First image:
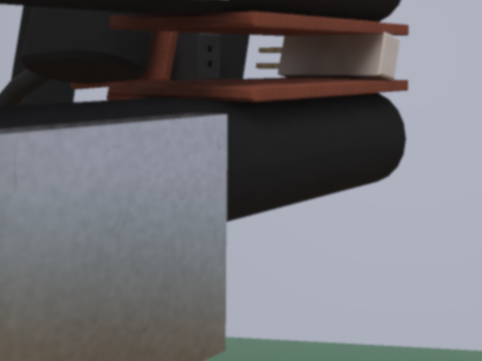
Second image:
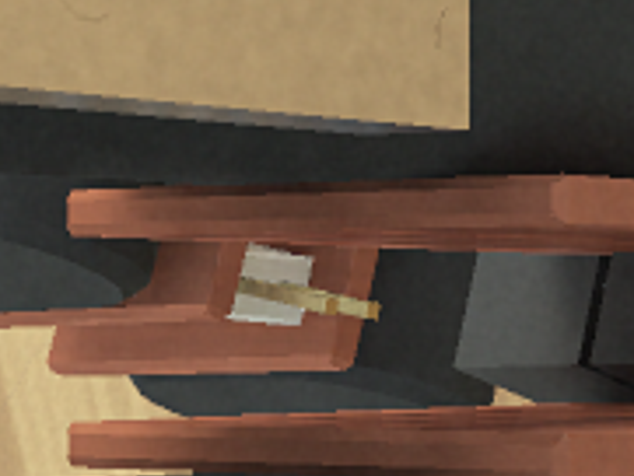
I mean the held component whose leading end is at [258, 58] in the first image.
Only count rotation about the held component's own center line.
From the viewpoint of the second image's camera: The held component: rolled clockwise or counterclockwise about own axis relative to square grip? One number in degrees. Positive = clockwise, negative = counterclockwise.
-13
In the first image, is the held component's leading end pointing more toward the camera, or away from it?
Away
